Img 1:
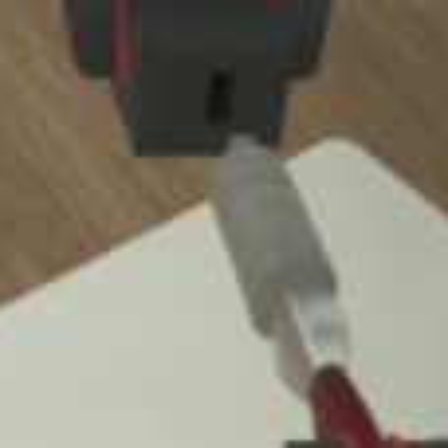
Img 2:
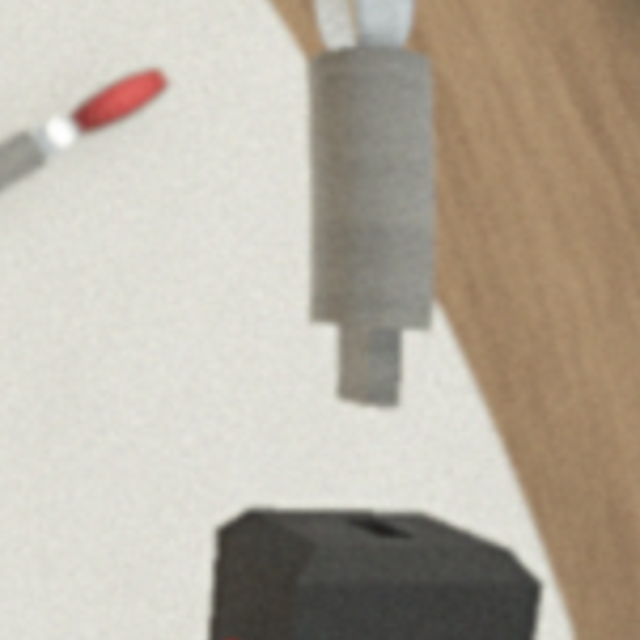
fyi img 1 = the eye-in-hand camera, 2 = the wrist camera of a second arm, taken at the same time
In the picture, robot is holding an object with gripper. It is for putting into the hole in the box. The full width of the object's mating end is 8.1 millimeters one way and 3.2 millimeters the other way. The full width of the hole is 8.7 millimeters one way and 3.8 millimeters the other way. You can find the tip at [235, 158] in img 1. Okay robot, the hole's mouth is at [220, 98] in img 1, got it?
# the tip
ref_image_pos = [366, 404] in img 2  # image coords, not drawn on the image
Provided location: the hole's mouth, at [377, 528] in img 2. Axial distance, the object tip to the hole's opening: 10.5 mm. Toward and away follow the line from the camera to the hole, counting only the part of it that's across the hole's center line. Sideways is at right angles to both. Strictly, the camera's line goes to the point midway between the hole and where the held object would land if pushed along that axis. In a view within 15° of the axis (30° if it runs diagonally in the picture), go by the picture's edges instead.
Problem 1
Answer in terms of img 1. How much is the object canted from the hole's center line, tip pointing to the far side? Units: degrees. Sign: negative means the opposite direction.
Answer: 0

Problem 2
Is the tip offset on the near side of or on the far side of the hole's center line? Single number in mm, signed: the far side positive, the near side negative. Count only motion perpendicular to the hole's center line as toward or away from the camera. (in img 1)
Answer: 3.3

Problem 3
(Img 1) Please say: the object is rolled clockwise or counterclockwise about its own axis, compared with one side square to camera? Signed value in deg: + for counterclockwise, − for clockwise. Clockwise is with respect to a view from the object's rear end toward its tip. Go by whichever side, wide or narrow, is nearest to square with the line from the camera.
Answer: -30

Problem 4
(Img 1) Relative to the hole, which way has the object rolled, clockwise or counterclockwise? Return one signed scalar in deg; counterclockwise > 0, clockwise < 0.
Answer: -3
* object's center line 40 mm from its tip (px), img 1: [314, 355]
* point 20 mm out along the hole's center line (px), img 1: [255, 174]
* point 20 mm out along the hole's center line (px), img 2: [389, 299]
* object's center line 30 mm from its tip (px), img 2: [367, 73]
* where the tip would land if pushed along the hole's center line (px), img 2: [359, 520]
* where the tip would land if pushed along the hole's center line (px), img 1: [218, 119]
